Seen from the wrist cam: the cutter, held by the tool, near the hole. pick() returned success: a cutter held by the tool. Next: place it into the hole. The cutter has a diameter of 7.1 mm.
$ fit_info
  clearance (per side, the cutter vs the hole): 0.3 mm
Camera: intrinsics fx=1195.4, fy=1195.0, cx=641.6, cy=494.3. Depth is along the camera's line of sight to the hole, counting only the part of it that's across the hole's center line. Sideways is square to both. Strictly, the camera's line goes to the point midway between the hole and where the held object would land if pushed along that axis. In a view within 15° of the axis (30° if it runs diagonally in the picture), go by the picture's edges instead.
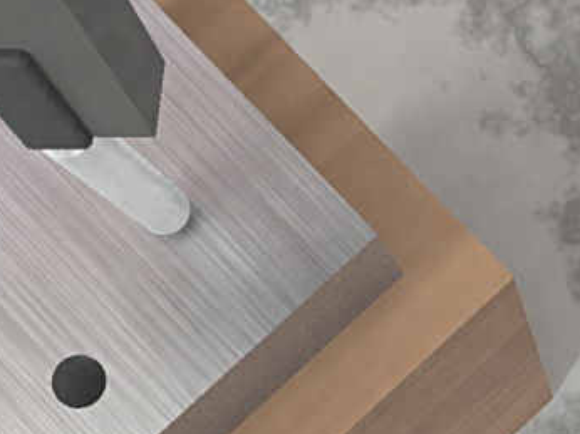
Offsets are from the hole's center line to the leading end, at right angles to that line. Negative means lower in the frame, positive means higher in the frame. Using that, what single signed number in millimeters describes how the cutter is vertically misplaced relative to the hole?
+26.4 mm

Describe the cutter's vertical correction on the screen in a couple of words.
Move it down
